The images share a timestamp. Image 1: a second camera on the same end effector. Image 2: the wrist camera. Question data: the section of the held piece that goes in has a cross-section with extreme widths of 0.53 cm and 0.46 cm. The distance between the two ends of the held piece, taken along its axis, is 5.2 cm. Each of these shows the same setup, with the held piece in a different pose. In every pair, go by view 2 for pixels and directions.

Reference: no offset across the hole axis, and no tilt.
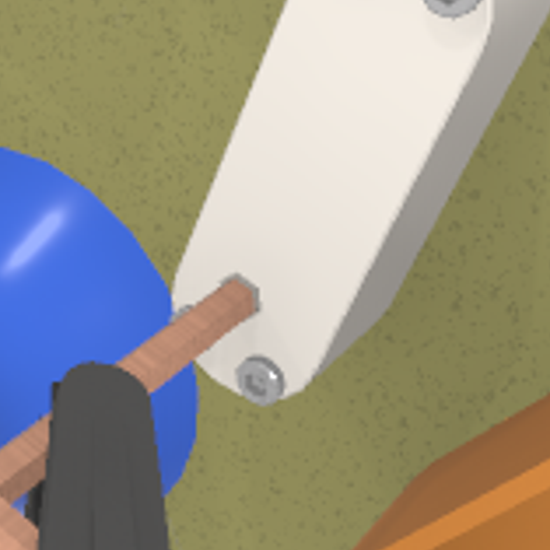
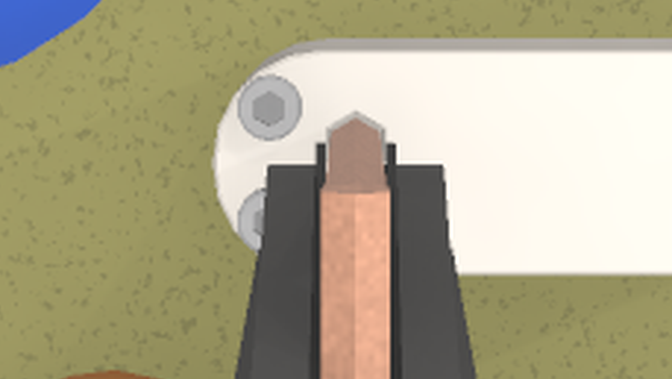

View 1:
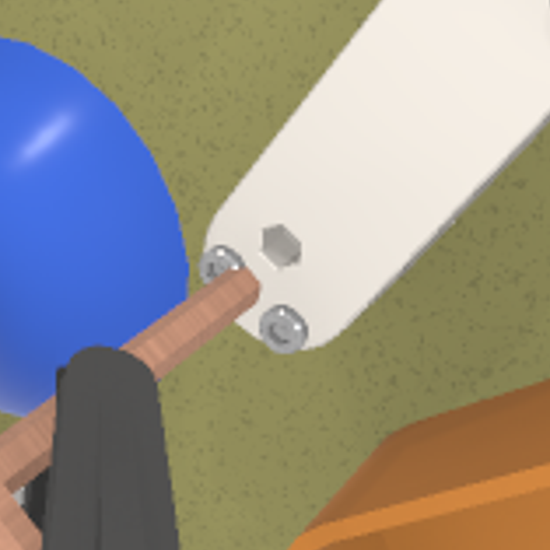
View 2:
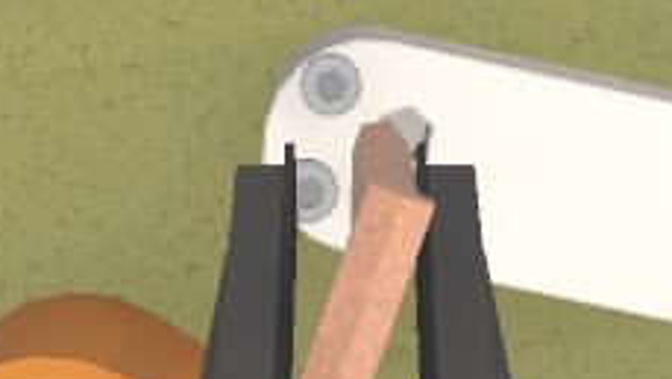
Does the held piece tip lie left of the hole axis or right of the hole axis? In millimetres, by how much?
2.7 mm left
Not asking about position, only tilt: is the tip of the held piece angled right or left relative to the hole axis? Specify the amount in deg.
2° right
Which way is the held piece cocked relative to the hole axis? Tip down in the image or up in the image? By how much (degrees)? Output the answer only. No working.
1° down
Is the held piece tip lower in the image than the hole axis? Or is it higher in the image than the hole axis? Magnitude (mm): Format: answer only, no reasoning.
0.1 mm higher
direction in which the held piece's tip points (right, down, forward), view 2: [0.00, 0.03, 1.00]
